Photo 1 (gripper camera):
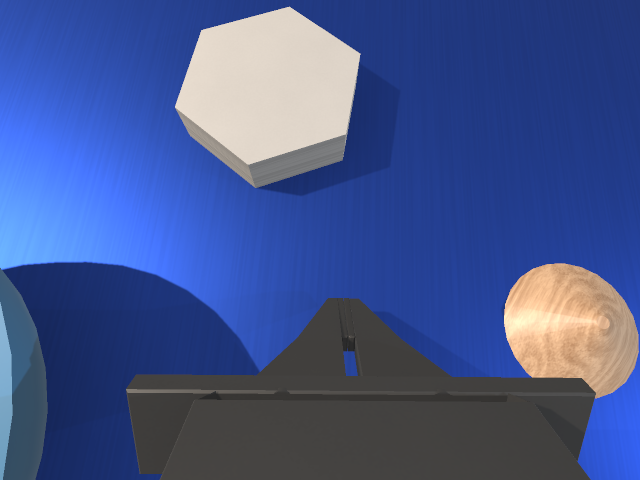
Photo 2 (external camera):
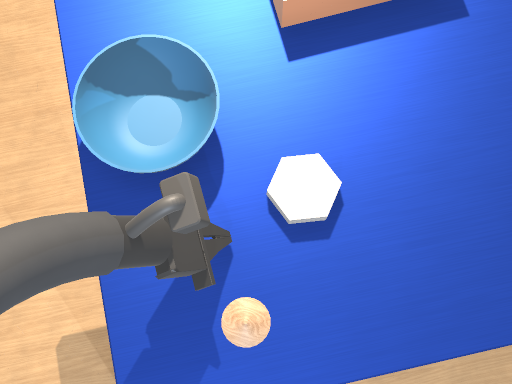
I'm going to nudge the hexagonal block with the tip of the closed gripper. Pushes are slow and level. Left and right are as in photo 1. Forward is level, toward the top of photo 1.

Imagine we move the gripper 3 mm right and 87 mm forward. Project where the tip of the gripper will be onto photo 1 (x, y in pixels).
(345, 108)

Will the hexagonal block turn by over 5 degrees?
Yes.

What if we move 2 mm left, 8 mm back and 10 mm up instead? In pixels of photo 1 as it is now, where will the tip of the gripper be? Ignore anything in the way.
(340, 322)

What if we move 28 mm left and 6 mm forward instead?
(267, 288)

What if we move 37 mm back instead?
(344, 411)

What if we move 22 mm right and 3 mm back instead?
(401, 311)
